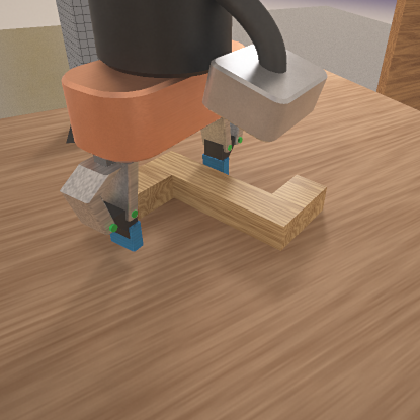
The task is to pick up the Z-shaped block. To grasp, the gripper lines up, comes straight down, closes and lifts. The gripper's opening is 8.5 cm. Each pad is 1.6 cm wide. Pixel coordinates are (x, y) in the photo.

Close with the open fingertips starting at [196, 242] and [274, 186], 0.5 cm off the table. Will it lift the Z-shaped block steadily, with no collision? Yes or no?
Yes
